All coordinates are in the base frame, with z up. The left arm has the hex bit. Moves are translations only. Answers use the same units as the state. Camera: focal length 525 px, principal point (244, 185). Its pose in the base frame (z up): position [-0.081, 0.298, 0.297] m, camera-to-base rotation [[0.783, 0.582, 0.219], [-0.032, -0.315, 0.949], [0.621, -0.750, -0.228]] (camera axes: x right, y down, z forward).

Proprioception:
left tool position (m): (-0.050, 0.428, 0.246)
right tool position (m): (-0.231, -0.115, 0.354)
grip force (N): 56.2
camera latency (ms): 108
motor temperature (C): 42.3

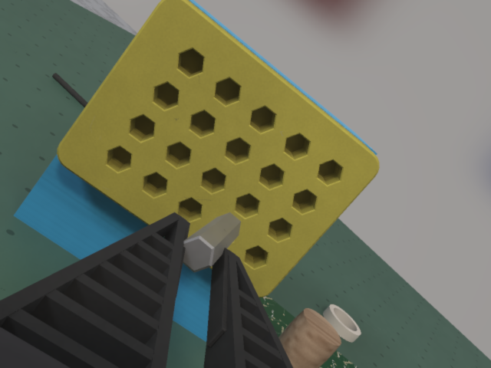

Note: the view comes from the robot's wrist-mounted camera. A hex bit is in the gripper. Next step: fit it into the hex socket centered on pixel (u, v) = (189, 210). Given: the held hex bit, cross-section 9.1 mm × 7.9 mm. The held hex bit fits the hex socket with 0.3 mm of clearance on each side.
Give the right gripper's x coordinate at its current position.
-0.231

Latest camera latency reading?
108 ms
